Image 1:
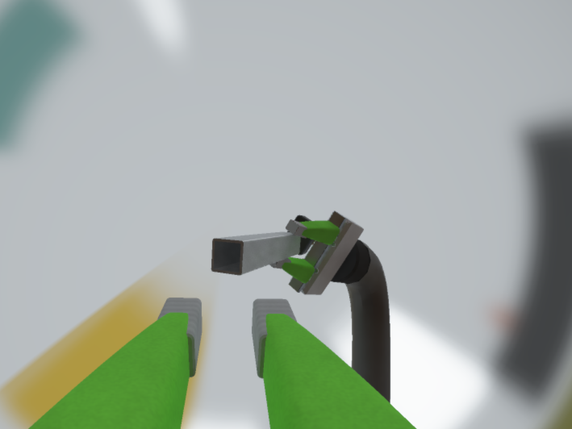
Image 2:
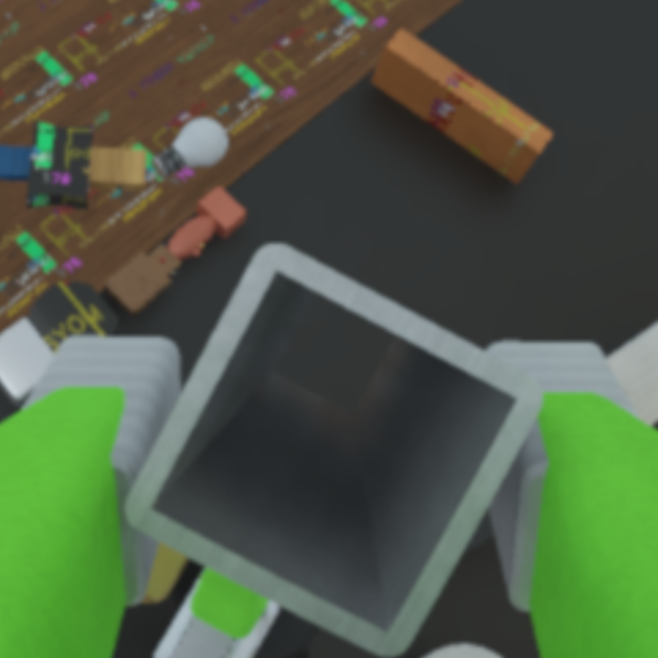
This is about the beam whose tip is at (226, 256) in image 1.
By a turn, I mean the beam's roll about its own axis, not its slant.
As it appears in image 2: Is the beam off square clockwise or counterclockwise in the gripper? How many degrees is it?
27.4° clockwise

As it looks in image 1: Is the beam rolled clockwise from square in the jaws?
no

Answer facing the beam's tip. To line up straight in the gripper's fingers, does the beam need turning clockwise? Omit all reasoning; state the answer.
yes
